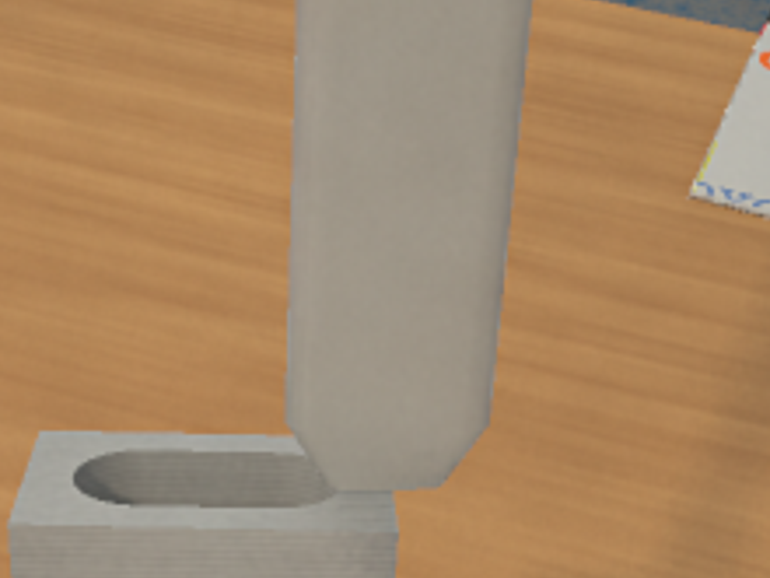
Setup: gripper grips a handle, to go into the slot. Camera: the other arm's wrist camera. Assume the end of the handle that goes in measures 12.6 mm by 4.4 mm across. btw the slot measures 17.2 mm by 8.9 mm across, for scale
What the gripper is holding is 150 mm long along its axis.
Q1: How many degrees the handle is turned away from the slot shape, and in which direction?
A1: 4° counterclockwise
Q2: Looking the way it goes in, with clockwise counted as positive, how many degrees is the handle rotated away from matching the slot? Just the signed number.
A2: -4
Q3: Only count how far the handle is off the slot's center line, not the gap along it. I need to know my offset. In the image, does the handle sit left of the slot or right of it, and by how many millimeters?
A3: Right of it, 11.1 mm
